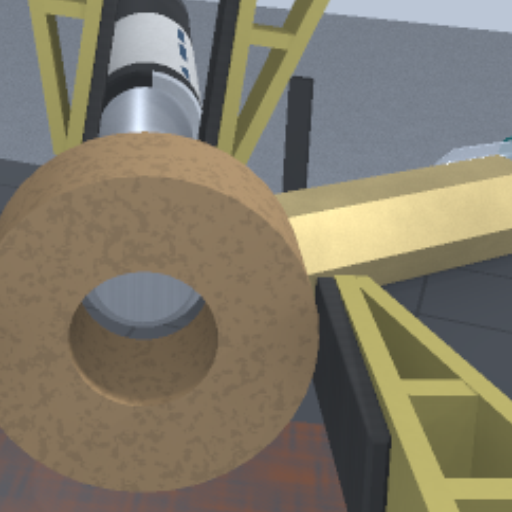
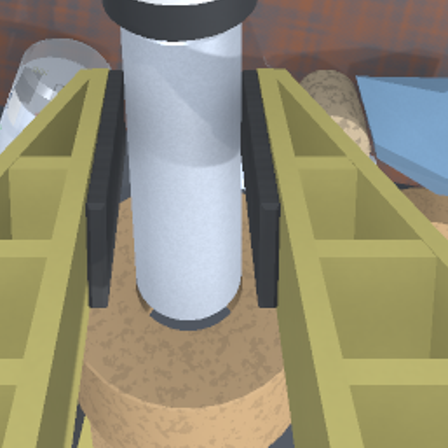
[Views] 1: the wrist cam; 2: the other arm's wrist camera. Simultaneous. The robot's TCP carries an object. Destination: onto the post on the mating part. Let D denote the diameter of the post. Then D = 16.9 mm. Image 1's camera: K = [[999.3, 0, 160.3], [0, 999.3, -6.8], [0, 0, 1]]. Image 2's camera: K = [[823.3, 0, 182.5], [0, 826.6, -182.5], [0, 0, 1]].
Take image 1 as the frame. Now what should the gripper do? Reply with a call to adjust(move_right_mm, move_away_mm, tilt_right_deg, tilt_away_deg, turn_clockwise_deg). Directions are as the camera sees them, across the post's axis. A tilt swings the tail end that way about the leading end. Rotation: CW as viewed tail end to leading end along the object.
adjust(0.0, -0.2, 0, 0, 0)

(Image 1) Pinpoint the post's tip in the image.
(143, 276)

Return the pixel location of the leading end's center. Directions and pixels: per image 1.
(143, 279)

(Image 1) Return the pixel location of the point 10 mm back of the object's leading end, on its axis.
(143, 321)

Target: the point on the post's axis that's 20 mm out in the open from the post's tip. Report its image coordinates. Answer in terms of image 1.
(142, 367)

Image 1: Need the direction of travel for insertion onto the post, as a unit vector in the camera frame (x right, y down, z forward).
[-0.01, -0.22, 0.97]

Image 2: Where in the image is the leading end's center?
(189, 280)

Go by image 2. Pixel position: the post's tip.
(188, 279)

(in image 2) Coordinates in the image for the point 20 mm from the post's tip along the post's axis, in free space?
(191, 364)

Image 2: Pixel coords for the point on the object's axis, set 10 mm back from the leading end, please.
(190, 323)

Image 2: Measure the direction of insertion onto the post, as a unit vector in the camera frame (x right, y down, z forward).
[-0.02, -0.93, -0.37]

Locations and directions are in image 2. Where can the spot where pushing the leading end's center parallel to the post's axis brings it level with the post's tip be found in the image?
(189, 278)

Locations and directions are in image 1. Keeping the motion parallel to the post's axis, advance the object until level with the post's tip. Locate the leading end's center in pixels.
(143, 277)

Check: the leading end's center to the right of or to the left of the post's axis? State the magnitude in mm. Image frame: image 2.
right, 0.1 mm
